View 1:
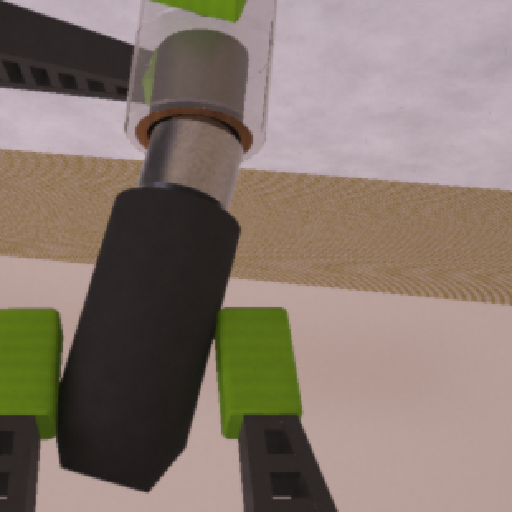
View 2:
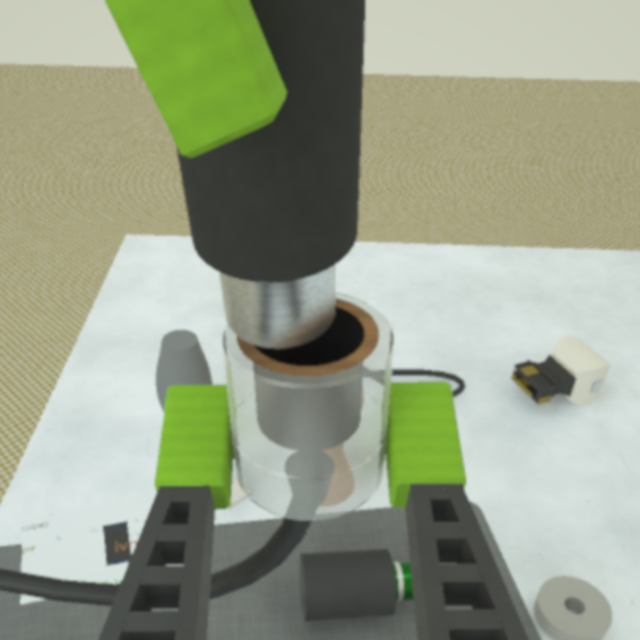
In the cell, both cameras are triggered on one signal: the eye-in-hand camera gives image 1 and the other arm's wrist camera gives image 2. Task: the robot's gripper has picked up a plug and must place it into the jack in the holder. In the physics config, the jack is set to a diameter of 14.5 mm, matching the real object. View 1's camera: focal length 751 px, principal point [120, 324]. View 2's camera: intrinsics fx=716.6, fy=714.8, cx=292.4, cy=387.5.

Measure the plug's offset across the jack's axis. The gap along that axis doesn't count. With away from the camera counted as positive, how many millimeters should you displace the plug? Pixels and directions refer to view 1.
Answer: 4 mm
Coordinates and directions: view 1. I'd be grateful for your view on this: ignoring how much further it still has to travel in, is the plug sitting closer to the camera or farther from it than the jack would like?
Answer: closer
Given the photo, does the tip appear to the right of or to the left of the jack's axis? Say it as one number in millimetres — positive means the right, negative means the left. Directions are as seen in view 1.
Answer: 1
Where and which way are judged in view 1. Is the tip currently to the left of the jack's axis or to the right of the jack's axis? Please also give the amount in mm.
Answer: right, 1 mm
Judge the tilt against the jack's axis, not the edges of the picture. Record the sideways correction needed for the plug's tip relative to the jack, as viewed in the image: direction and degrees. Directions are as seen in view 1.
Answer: Left, 8°
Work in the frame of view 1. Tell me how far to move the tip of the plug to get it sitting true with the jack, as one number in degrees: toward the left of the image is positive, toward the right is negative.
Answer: 8°
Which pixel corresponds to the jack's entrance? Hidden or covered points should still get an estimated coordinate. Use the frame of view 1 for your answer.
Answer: [193, 137]
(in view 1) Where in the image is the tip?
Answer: [200, 132]
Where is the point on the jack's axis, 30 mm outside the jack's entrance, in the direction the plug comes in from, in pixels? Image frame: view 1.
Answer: [172, 325]
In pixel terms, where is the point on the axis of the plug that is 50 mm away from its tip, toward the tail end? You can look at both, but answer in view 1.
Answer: [110, 459]
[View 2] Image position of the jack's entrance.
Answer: [307, 332]
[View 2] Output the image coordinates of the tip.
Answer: [280, 322]
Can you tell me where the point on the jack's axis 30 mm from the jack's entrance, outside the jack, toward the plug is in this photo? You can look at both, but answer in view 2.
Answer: [304, 87]
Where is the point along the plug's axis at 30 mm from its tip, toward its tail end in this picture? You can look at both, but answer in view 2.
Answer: [265, 92]
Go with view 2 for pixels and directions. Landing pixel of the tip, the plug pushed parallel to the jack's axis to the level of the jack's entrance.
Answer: [281, 327]
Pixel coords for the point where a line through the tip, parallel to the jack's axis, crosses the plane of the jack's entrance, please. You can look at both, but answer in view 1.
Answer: [201, 127]
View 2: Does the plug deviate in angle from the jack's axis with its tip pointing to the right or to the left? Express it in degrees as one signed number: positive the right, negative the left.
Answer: 1
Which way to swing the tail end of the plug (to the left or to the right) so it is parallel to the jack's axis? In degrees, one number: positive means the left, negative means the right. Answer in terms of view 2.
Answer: -1
